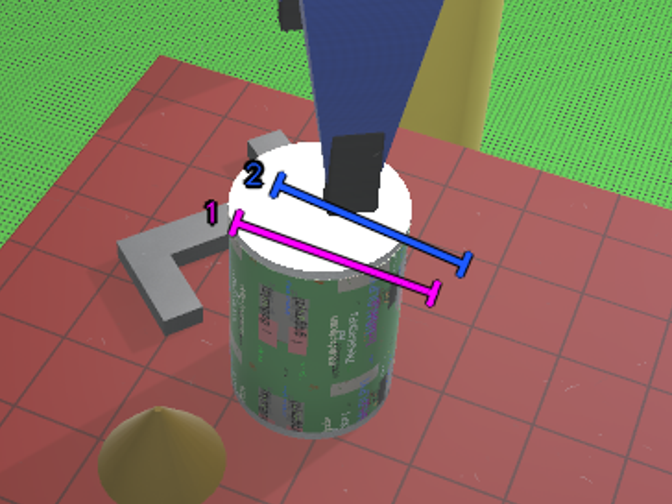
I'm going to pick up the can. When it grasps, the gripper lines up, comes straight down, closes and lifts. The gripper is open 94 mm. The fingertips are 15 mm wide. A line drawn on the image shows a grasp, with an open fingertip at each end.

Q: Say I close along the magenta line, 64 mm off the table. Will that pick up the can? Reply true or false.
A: true
